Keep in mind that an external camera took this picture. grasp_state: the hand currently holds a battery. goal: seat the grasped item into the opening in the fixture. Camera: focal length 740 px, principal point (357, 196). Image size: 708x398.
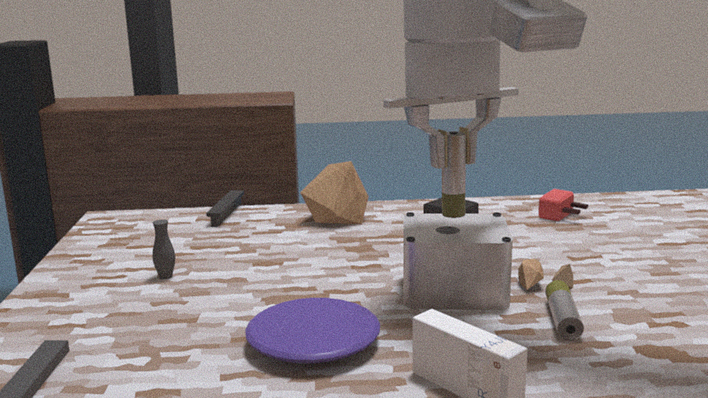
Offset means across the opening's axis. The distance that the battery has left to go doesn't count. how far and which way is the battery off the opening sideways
4 mm right
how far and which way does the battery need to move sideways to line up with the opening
4 mm left
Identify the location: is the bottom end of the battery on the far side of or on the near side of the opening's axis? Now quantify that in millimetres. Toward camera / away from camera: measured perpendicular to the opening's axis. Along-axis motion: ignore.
Hard to tell from this view: somewhere between 1 mm to the far side and 11 mm to the far side. A closer look or another angle would help.
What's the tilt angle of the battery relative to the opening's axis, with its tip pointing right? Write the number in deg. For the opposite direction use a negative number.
1.0
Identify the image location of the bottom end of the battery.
(453, 215)
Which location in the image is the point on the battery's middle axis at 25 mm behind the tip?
(453, 184)
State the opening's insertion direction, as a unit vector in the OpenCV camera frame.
[0.02, 0.96, 0.29]
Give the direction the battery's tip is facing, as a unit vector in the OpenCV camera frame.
[0.03, 0.97, 0.26]
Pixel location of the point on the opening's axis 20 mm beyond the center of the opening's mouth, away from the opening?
(448, 205)
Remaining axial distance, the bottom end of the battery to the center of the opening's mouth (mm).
11 mm
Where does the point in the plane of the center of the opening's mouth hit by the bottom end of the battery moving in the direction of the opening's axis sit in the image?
(453, 228)
